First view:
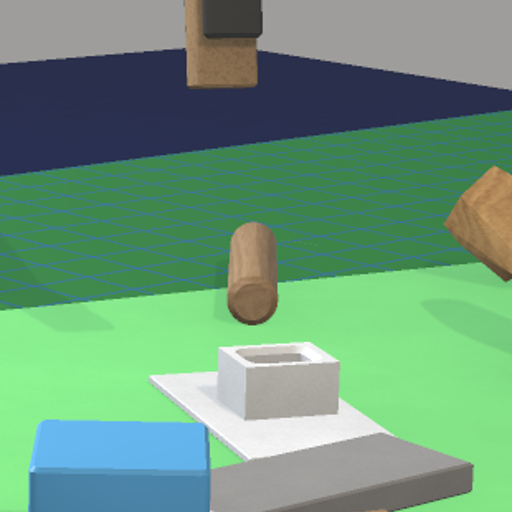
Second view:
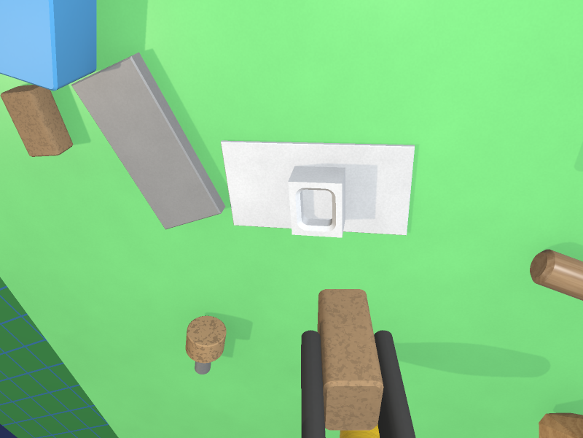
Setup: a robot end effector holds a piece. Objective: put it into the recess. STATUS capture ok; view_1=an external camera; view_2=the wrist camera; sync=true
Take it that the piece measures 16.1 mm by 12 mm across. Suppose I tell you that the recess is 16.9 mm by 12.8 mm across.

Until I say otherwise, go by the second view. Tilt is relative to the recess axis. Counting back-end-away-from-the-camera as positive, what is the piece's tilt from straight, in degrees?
-2 degrees

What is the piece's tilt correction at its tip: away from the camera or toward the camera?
The tip needs 2° toward the camera.

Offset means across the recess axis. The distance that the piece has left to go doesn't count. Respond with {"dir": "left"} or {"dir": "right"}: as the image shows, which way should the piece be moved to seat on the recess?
{"dir": "left"}

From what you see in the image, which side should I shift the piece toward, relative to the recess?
The left

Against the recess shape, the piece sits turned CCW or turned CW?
CW

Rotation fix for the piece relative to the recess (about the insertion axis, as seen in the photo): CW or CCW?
CCW

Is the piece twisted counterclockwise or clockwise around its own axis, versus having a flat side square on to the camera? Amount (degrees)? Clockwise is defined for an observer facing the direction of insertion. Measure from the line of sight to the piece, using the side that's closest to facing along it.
7° clockwise

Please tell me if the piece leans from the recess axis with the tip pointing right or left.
Left

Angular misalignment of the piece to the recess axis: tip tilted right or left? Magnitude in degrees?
10° left

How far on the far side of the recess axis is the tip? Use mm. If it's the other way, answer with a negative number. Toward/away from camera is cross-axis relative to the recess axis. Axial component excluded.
-14.3

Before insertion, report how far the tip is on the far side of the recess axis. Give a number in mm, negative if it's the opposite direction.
-14.3
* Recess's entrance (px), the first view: (278, 354)
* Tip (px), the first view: (222, 87)
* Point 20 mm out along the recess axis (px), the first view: (281, 277)
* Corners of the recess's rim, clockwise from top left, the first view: (239, 350), (300, 346), (319, 358), (256, 362)
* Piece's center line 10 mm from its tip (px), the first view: (221, 48)
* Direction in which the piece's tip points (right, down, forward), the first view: [0.03, 1.00, 0.06]
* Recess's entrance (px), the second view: (315, 210)
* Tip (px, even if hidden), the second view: (341, 310)
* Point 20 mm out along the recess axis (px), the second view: (307, 239)
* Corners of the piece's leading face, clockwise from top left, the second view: (321, 289), (363, 289), (359, 330), (319, 330)
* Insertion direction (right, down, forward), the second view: [0.18, -0.53, 0.83]
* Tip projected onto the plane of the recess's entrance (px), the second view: (358, 187)
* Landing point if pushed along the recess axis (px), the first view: (214, 341)

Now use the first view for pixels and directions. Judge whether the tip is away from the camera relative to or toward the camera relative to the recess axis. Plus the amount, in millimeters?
11.8 mm away
